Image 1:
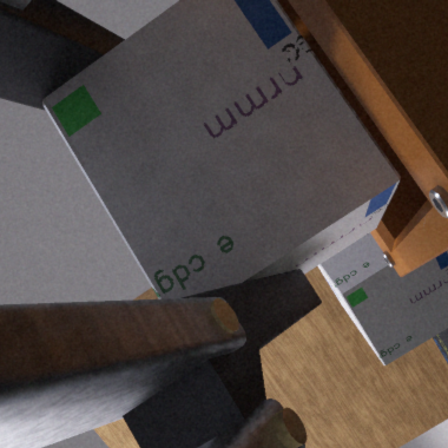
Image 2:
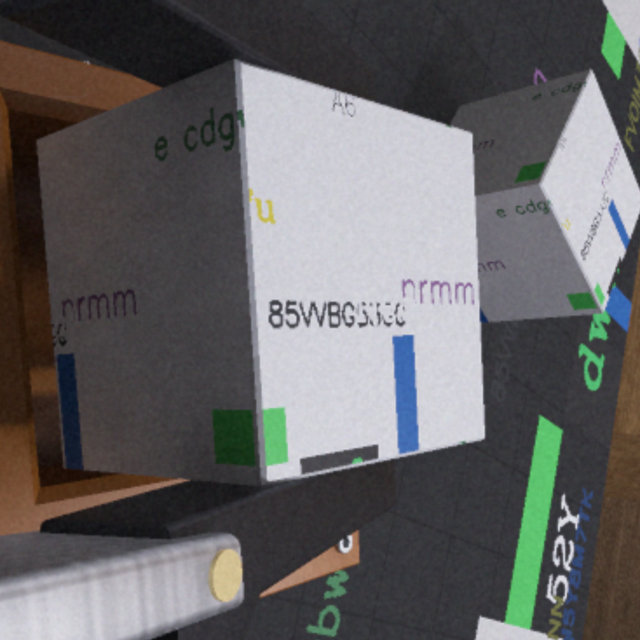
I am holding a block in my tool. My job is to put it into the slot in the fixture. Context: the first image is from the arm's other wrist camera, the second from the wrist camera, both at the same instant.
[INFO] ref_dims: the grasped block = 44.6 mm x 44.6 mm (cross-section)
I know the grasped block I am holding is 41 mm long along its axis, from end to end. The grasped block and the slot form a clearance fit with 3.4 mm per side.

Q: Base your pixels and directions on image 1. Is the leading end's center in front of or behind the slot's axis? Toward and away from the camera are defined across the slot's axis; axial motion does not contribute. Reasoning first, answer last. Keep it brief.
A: Image 1: leading end at [323, 113], slot at [326, 118]
Image 2: leading end at [181, 308], slot at [185, 302]
Let g be the gap along the axis, d the offset away from image 1's camera, and s the offset downward in image 1
s ≈ -1.1 mm
In image 1 it looks 0.0 mm out along the axis: 0.98 g + 0.18 d = 0.0
In image 2 it looks -0.8 mm out along the axis: 0.61 g + 0.72 d + 0.32 s = -0.8
Solving: g = 0.1 mm, d = -0.7 mm
=> In front
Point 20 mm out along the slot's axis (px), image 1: [241, 176]
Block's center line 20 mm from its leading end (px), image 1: [237, 171]
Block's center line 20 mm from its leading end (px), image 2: [267, 297]
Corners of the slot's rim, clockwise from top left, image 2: [14, 105], [291, 161], [308, 444], [47, 488]
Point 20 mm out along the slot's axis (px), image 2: [272, 291]
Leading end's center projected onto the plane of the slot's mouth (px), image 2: [180, 308]
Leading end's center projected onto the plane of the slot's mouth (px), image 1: [323, 113]
